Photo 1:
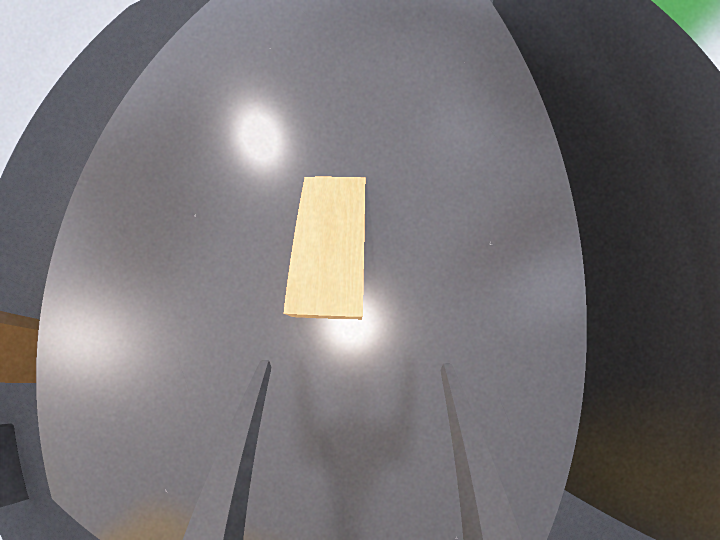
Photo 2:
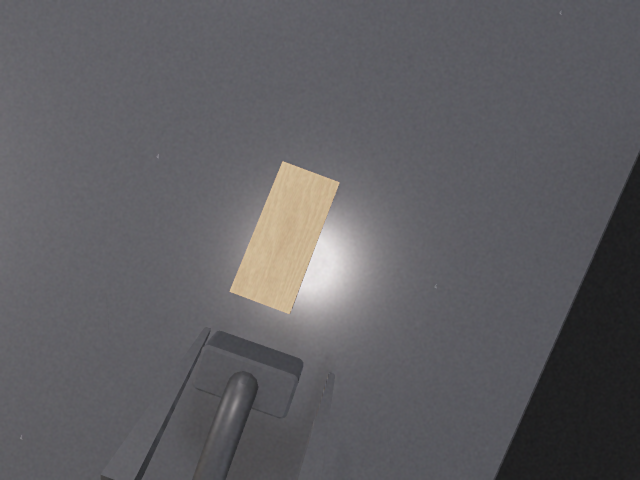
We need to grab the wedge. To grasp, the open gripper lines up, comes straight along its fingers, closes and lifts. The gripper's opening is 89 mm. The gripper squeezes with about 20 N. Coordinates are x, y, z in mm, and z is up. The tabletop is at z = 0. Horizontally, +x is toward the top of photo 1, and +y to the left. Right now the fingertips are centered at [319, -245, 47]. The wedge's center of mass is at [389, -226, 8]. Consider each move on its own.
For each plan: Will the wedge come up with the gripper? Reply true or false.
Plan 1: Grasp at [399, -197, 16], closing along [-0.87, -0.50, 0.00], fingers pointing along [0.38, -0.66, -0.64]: false
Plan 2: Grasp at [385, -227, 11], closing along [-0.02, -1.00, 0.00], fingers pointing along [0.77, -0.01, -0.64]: true
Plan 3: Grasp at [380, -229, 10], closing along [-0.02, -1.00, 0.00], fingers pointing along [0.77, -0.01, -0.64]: true
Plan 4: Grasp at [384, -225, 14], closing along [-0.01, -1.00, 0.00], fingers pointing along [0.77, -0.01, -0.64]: true
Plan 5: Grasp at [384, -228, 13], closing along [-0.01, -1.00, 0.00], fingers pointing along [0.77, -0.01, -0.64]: true
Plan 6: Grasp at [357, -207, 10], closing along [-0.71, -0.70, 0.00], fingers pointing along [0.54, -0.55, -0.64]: false
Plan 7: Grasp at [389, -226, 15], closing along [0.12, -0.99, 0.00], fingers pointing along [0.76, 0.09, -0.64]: true
